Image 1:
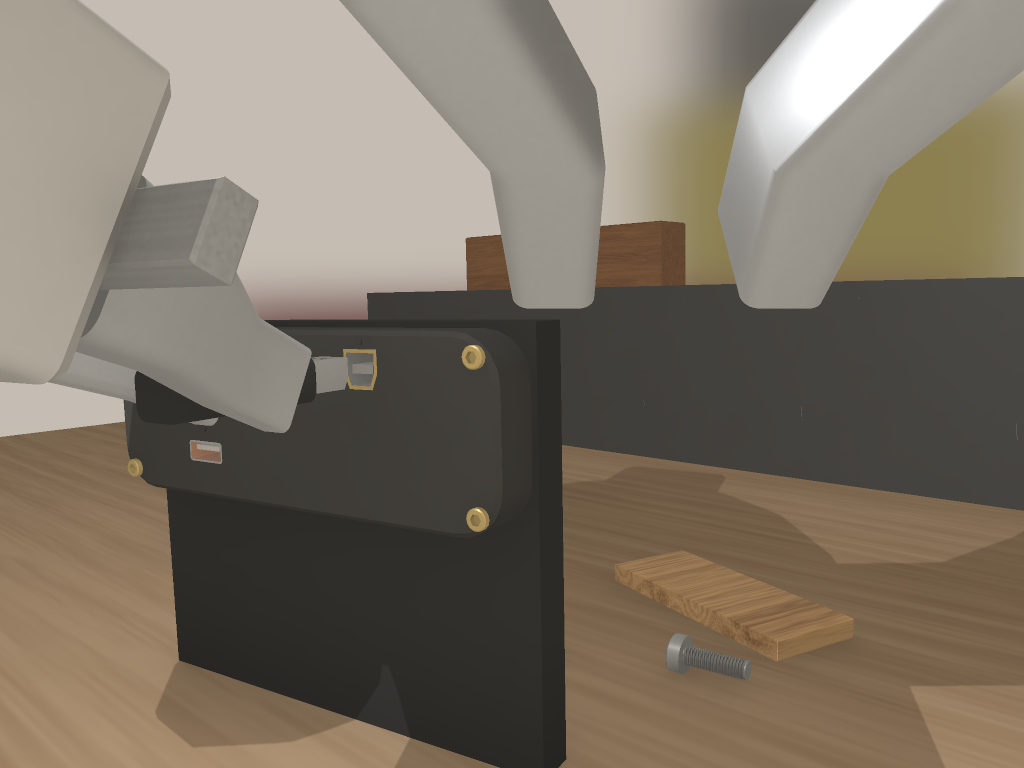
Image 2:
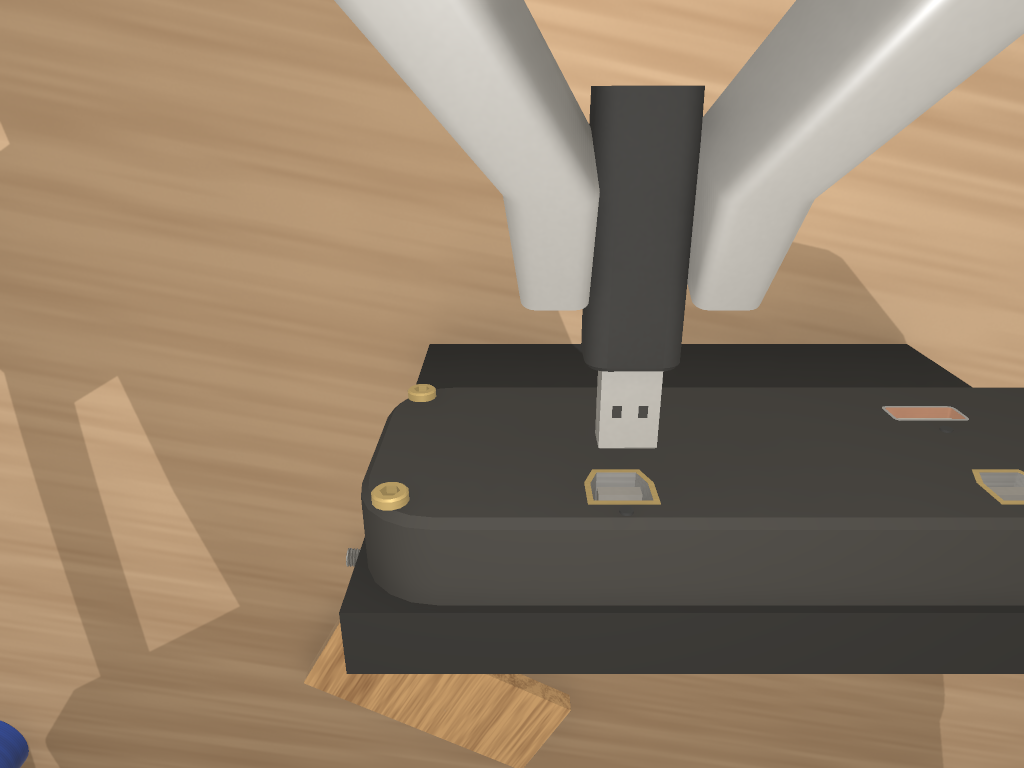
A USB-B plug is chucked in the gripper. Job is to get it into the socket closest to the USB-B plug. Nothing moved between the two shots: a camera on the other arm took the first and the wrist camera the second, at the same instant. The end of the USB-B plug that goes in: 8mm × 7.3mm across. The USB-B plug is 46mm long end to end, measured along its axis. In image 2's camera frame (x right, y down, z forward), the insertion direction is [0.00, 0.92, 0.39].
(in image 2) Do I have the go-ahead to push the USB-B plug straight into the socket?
Yes. It's lined up and straight, so guide it straight in.
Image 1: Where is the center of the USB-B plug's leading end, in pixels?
[335, 372]
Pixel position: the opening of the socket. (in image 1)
[360, 369]
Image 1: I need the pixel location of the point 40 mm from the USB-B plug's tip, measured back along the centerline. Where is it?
[184, 392]
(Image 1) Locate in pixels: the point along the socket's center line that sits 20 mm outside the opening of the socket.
[297, 377]
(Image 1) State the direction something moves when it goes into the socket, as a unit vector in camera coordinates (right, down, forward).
[0.52, -0.11, 0.85]
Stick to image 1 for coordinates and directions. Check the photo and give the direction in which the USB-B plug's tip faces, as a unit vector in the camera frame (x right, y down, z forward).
[0.52, -0.11, 0.85]
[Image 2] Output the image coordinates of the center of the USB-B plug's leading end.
[623, 436]
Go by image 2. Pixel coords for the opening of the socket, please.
[619, 486]
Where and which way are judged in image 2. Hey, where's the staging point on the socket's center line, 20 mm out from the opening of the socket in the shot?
[628, 359]
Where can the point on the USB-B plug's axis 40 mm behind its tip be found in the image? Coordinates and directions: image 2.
[642, 139]
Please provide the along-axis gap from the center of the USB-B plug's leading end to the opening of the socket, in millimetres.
8.1 mm
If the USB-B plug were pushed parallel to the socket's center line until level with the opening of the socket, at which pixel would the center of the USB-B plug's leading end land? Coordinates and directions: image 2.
[620, 486]
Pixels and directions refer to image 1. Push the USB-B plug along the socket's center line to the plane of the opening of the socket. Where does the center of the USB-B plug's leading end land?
[360, 369]
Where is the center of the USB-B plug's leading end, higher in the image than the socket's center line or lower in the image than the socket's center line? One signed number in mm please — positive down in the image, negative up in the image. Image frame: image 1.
0.0
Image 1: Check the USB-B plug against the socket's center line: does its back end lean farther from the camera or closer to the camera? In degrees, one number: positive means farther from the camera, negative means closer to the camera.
-0.2
